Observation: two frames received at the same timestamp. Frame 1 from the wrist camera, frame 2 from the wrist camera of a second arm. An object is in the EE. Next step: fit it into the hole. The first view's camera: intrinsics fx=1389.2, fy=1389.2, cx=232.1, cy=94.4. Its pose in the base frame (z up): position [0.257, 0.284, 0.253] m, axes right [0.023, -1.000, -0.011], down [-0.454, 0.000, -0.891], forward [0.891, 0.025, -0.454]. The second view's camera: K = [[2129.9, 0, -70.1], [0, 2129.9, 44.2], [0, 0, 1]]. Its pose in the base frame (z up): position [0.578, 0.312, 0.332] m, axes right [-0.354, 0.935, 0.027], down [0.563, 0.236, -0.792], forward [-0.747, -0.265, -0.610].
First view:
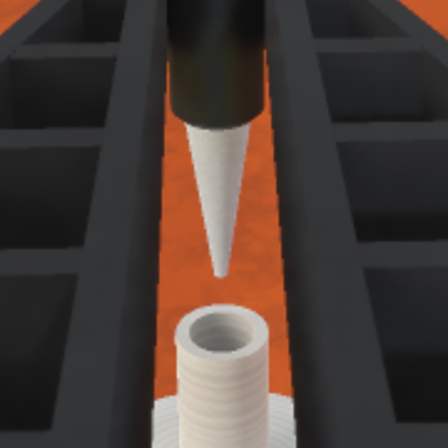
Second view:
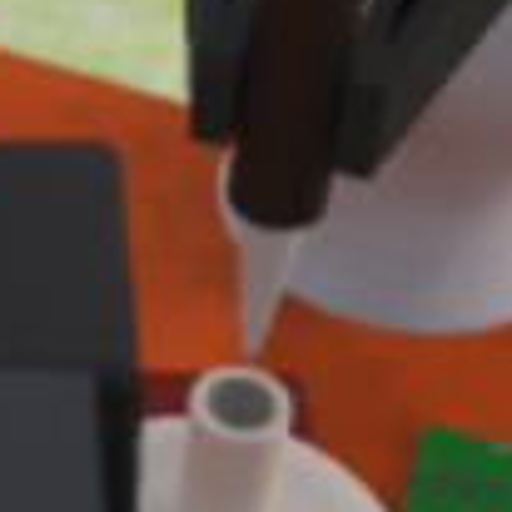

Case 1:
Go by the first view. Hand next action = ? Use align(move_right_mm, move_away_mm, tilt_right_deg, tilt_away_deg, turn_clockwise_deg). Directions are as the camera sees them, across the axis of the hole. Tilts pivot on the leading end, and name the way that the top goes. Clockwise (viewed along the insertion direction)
align(0.0, -0.1, 0, 0, 0)
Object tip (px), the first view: [220, 273]
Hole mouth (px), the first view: [222, 331]
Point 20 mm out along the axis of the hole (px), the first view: [219, 197]
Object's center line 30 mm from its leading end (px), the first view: [216, 56]
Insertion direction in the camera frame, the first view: [0.01, 0.89, 0.45]
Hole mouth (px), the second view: [241, 403]
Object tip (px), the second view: [250, 350]
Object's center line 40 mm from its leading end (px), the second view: [296, 80]
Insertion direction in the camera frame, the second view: [-0.03, 0.79, 0.61]
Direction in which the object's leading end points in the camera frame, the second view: [-0.03, 0.79, 0.61]
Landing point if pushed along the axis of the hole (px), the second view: [241, 403]
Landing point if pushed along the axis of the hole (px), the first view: [222, 331]
